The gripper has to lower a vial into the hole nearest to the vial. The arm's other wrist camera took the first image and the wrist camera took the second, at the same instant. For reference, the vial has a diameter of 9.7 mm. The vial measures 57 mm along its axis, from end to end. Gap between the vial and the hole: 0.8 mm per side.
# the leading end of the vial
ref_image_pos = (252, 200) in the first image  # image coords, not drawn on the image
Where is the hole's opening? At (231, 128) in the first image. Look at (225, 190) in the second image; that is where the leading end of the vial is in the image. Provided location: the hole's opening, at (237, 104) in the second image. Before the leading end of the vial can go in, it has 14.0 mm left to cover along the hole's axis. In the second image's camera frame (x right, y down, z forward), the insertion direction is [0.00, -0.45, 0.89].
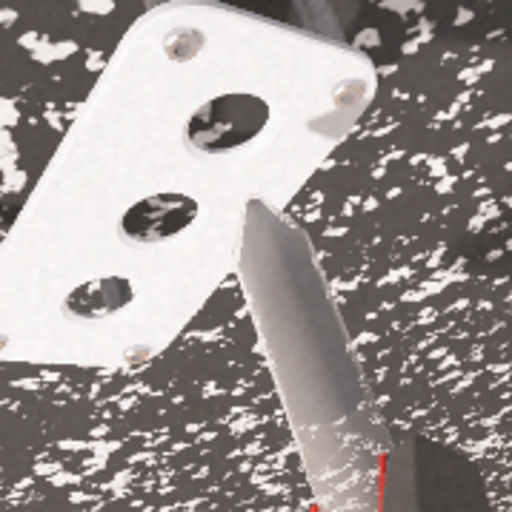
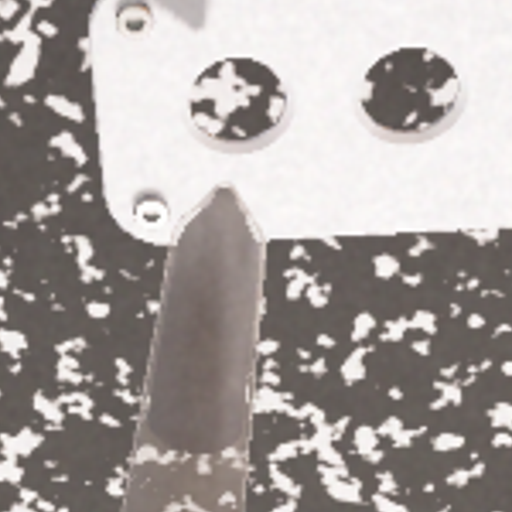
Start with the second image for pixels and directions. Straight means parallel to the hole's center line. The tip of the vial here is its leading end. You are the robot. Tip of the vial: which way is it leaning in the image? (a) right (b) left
a
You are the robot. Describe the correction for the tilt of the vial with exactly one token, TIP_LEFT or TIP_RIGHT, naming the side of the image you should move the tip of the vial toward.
TIP_LEFT
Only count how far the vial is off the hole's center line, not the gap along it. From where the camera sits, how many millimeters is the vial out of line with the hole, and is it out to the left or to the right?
2.1 mm, to the left
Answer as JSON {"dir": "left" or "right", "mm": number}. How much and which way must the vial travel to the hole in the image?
{"dir": "right", "mm": 2.1}
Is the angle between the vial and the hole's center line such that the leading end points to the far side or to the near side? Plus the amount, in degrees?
6° to the near side
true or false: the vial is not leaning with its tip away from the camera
true
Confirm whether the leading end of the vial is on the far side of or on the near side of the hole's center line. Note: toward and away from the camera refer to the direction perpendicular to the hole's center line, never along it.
Far side
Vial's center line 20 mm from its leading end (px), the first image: (297, 319)
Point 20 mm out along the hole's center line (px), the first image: (276, 252)
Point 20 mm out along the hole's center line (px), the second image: (246, 197)
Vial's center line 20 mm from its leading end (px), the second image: (208, 322)
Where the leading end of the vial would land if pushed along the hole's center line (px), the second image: (221, 126)
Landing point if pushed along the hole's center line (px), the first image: (221, 113)
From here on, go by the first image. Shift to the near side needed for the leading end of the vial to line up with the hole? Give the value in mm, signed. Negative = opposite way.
-3.4
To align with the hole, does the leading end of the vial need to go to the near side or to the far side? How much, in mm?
3.4 mm to the far side
